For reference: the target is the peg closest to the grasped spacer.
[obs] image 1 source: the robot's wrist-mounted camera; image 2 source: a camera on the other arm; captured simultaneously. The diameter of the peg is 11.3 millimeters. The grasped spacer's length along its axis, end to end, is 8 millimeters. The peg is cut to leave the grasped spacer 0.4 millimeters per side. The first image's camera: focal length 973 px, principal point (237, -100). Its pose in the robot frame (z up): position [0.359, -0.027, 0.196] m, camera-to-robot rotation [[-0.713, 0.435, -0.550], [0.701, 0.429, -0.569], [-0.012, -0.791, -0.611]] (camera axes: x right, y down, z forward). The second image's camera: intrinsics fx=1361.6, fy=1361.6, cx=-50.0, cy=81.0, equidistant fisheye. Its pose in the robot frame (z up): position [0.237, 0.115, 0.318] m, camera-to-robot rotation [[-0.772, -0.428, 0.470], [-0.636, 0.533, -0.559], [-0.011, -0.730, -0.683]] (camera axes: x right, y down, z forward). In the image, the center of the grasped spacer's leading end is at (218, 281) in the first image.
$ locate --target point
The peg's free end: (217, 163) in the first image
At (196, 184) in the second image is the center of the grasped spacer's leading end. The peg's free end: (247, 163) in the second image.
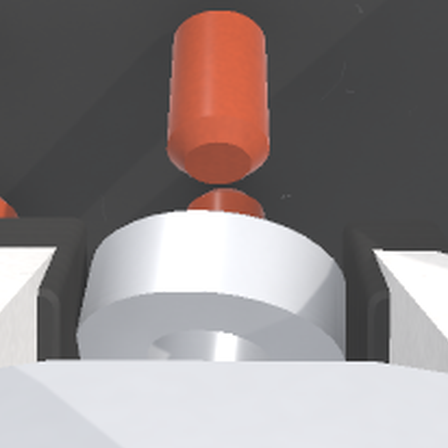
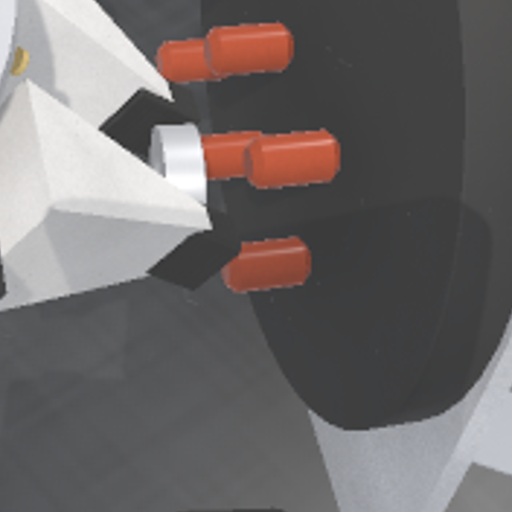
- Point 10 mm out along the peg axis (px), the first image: (216, 245)
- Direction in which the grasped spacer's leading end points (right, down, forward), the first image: [0.09, -0.63, 0.77]
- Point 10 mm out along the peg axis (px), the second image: (203, 168)
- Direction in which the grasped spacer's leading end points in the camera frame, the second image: [1.00, -0.04, -0.01]
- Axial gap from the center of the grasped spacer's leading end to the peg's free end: 11.0 mm
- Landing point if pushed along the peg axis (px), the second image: (244, 179)
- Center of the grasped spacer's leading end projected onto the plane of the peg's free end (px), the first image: (219, 191)
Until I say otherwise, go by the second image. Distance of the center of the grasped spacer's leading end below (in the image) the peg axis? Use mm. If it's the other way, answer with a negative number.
3.3
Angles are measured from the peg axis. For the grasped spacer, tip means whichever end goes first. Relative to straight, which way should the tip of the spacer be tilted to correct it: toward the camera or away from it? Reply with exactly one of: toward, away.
away
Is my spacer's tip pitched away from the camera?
No.
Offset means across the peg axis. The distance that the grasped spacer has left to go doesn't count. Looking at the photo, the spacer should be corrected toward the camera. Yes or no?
Yes
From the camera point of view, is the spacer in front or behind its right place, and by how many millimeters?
Behind, 3.7 mm
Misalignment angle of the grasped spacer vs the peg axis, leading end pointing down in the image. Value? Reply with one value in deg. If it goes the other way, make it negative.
2.9
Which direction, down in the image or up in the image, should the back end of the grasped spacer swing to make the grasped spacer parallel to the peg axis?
Down
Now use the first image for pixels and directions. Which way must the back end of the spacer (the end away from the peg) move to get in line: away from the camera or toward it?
Toward it
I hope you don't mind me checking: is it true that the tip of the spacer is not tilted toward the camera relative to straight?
No
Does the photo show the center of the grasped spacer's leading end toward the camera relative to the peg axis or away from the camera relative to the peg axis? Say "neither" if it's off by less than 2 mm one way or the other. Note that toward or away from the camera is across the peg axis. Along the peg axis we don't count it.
Away
